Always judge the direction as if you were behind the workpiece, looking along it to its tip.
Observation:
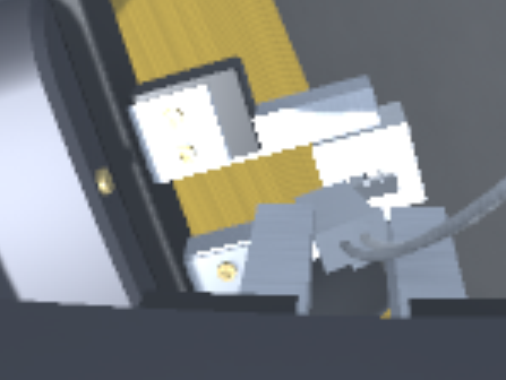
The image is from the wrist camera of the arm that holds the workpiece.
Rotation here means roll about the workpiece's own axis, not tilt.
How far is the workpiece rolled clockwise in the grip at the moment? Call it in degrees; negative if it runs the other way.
-19.4

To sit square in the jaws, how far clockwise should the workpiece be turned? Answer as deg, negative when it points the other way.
19.4
